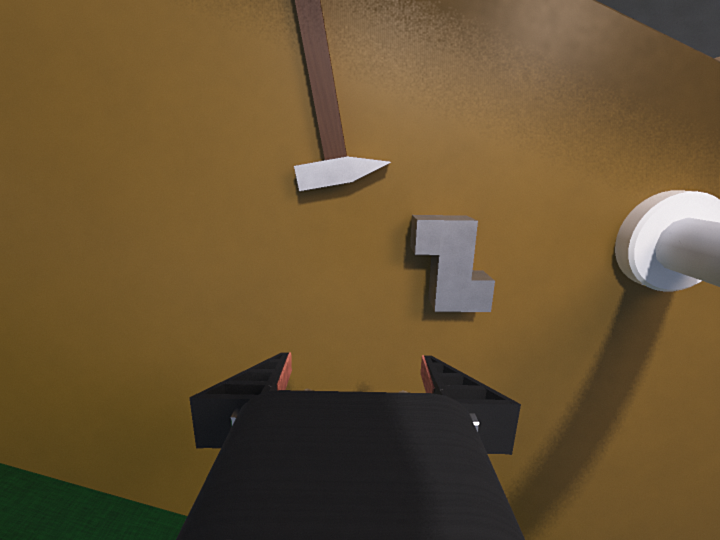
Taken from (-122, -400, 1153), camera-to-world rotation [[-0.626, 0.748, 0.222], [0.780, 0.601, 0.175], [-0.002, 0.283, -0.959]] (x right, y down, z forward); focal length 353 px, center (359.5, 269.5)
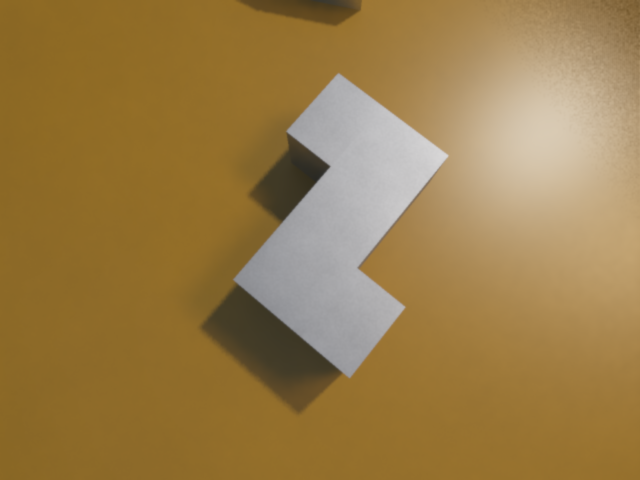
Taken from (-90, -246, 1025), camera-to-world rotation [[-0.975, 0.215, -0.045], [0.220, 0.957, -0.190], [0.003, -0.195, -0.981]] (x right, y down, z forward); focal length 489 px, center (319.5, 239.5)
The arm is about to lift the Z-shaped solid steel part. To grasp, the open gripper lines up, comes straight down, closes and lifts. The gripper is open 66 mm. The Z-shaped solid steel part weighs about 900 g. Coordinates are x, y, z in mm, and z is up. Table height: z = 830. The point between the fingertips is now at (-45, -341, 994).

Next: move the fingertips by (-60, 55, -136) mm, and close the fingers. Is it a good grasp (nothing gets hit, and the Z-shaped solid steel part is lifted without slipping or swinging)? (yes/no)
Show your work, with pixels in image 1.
Open fingertips: (413, 266) and (488, 267)
Their height above the table: 28 mm
Way in: clear.
The fingers overlap it by 4 mm from their tips.
Width at the pads: 29 mm
Once gripped, the pads press on it head-on.
Weight: about 900 g
Center of mass: (451, 262), 0 mm horizontally from the middle of where it's gripped
The pads can hold that.
Answer: yes

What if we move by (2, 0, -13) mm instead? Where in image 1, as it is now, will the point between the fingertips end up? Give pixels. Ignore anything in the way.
(354, 352)

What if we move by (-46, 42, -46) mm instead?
(454, 310)
